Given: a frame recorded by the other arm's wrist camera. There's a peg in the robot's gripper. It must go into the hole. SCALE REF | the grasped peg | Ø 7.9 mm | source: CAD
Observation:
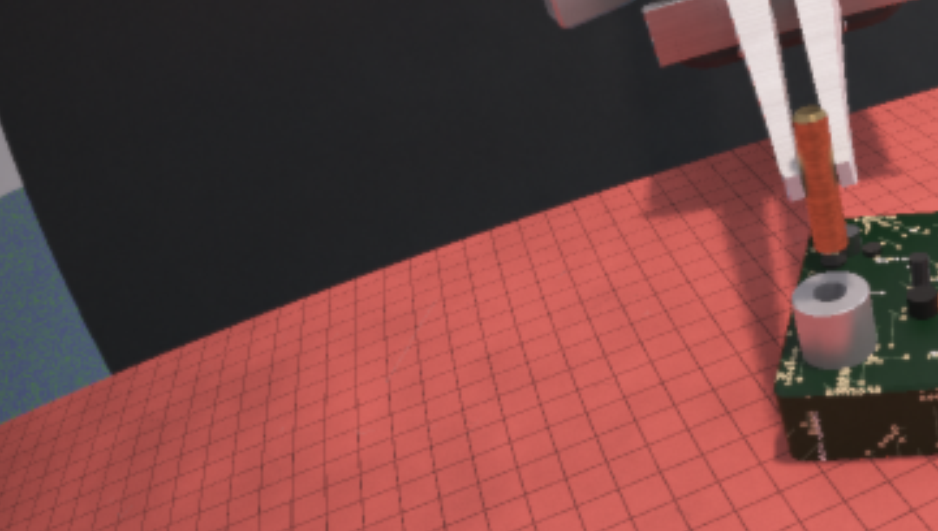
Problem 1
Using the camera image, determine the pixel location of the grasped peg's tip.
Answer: (832, 248)

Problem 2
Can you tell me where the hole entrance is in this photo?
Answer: (829, 291)

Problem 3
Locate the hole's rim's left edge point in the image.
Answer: (812, 294)

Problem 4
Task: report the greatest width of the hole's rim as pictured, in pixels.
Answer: 35 px

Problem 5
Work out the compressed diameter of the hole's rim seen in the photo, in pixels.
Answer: 19 px

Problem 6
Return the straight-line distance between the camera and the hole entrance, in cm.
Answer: 22.8 cm

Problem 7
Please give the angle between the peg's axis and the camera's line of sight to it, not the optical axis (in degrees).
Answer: 60°

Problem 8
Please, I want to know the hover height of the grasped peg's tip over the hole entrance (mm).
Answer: 11 mm

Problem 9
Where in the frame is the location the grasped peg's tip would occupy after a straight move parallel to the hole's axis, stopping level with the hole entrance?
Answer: (839, 289)

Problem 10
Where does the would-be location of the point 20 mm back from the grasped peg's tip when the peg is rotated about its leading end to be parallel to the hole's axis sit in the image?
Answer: (820, 171)

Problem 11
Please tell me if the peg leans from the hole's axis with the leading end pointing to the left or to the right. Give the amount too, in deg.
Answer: Right, 1°
